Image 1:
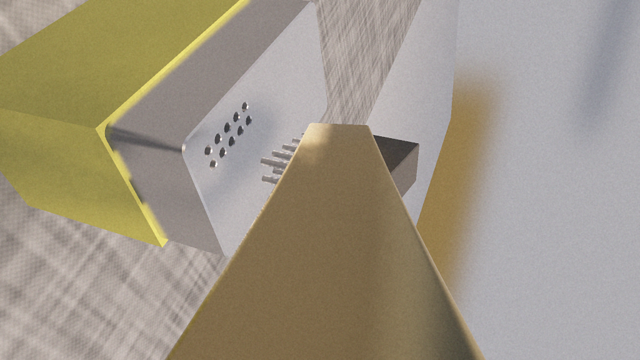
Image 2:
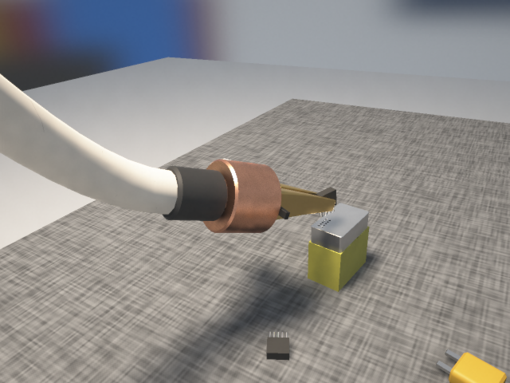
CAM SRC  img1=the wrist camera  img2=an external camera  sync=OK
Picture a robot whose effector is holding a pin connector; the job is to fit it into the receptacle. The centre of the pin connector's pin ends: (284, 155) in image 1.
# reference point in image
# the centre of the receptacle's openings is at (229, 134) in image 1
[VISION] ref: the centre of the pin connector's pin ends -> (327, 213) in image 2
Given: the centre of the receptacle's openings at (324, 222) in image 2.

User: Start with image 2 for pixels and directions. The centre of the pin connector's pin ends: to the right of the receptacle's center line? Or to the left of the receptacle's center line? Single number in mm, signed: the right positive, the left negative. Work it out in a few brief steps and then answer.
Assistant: Tip at (327, 213), receptacle at (324, 222)
Gap along the axis ≈ 17.0 mm
Pushed straight in, it lands at (326, 223)
Its miss has a component of 2.3 px to the right
Scale that way ≈ 0.73 px/mm
Offset = 2.3 / 0.73 = 3.2 mm
Answer: 3.2
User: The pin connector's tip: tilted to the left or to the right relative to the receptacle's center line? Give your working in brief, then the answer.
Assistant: Tip at (327, 213)
30 mm back along its center line: (326, 194)
If it were straight, that would be at (328, 193)
The difference has a component of 1.9 px to the left
At about 0.76 px/mm, that's 1.9 / 0.76 = 2.5 mm
Its back end leans asin(2.5 / 30) = 5° that way, so its tip points to the right
Answer: Right
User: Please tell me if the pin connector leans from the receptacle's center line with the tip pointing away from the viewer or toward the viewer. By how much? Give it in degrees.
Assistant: 3° away
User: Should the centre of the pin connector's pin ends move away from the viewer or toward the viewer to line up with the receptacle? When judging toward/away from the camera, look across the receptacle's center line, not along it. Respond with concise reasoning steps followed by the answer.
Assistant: Image 2: tip at (327, 213), receptacle at (324, 222)
Image 1: tip at (284, 155), receptacle at (229, 134)
Let g be the gap along the axis, d the offset away from image 2's camera, and s the offset to the right in image 2
s ≈ 3.2 mm
In image 2 it looks 13.5 mm out along the axis: 0.86 g + 0.52 d = 13.5
In image 1 it looks 2.8 mm across the axis (down is positive): -0.96 d + 0.28 s = 2.8
Solving: g = 16.9 mm, d = -2.0 mm
Answer: Away
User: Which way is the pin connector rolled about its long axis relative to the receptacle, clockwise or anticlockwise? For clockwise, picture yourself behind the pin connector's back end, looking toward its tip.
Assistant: Clockwise
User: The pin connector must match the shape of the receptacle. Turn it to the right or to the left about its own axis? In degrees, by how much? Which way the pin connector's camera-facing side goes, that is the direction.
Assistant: 18° right
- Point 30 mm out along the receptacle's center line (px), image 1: (326, 153)
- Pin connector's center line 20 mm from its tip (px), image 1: (348, 170)
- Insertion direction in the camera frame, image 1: [-0.92, -0.20, 0.35]
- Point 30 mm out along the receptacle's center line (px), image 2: (325, 204)
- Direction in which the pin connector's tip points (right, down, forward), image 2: [0.13, 0.87, 0.48]
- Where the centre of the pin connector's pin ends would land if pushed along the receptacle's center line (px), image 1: (232, 145)
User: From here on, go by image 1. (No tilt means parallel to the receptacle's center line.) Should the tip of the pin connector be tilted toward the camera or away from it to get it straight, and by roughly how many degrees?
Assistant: Toward the camera, 5°
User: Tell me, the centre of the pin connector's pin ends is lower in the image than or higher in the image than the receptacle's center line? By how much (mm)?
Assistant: 2.8 mm lower
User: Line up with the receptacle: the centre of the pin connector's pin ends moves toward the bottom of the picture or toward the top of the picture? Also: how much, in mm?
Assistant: 2.8 mm up
